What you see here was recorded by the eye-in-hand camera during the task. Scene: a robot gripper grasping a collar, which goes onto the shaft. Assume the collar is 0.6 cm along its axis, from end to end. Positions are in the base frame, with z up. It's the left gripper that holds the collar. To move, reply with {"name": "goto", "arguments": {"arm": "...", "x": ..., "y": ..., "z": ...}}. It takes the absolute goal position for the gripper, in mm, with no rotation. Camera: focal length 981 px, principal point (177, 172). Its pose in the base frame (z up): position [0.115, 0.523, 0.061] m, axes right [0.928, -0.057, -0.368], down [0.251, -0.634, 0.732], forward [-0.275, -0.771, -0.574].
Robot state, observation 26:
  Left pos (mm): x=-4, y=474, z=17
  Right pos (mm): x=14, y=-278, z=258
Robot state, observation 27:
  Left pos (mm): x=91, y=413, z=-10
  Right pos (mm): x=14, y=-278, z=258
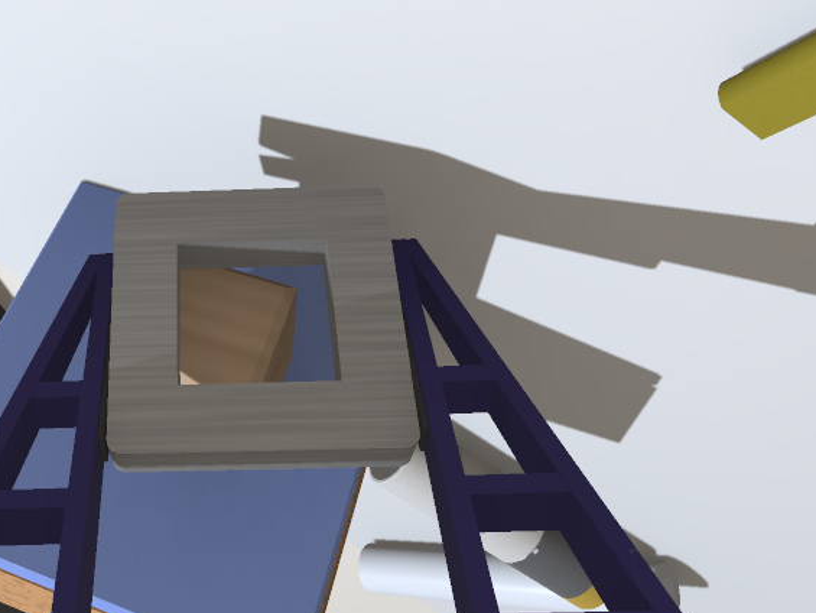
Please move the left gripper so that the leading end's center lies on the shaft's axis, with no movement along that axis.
{"name": "goto", "arguments": {"arm": "left", "x": 85, "y": 413, "z": -11}}
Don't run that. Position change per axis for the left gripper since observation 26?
x=95, y=-61, z=-27
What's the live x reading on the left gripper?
91
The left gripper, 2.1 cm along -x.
{"name": "goto", "arguments": {"arm": "left", "x": 70, "y": 413, "z": -10}}
